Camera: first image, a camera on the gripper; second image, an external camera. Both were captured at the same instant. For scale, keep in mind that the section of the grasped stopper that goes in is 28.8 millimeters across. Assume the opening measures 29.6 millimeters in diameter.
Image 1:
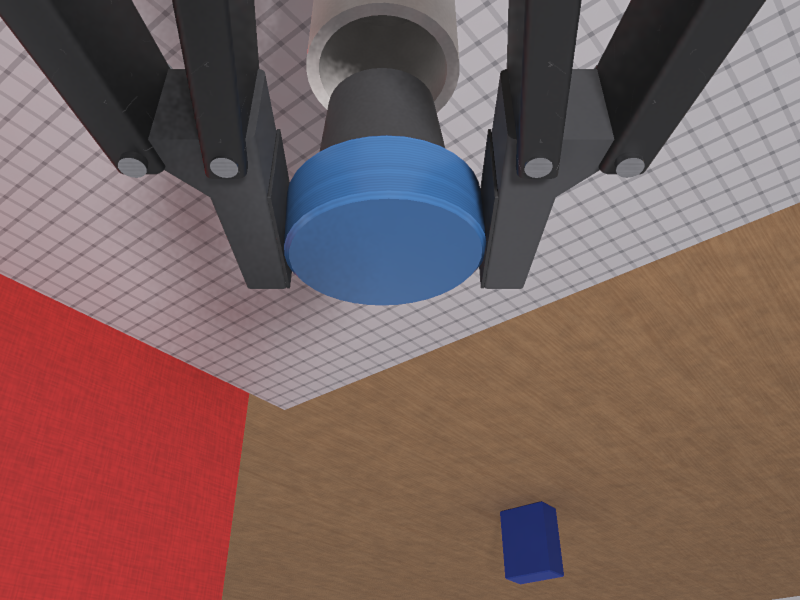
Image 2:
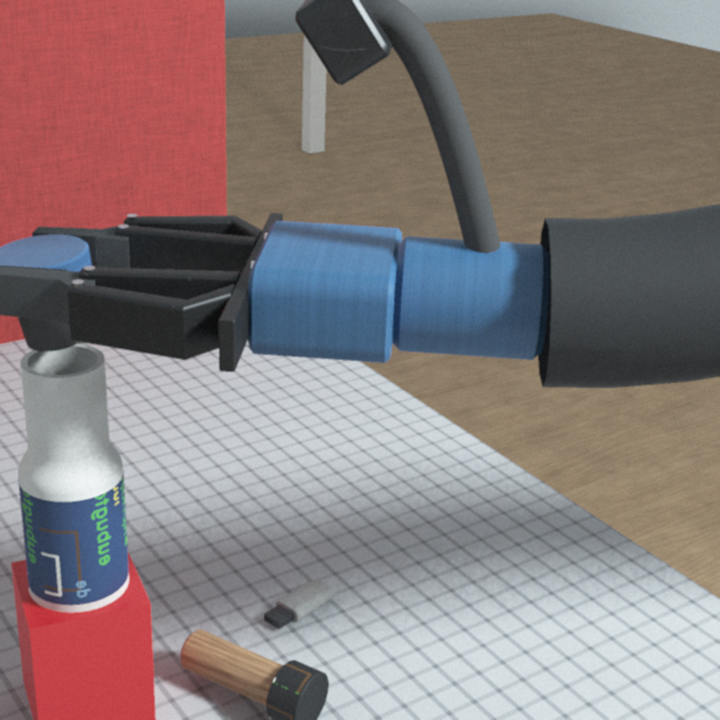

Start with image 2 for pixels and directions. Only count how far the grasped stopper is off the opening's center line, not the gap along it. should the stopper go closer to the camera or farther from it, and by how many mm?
closer to the camera, 1.2 mm
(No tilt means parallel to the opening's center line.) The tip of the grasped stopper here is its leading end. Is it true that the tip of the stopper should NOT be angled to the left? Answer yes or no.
no
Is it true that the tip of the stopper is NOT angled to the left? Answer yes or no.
yes
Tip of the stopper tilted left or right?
Right
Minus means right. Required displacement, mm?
-2.5 mm
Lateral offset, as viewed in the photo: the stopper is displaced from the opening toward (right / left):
Left
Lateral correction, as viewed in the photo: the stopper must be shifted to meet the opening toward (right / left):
Right
